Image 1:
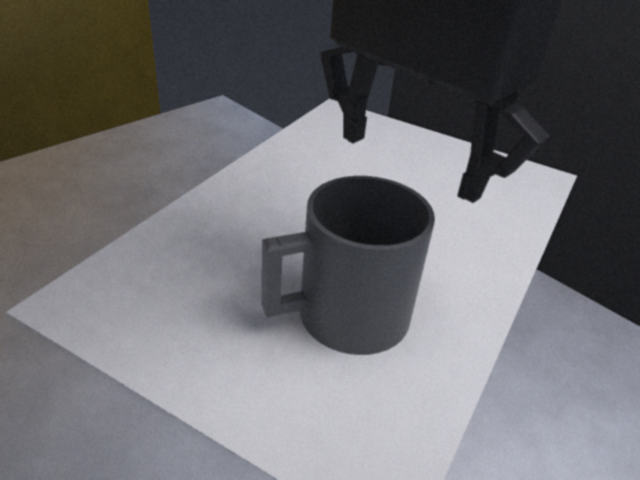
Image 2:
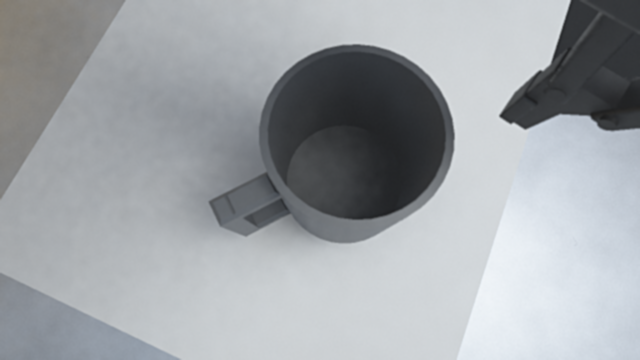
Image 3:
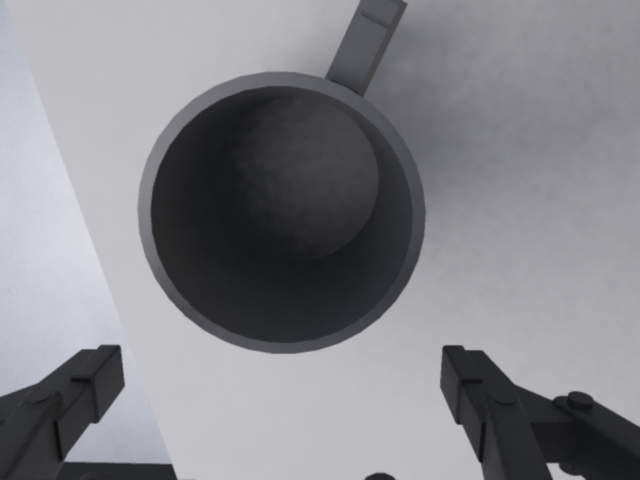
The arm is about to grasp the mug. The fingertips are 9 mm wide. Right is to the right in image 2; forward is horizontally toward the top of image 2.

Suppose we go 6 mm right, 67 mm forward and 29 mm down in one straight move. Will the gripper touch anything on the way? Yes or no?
No
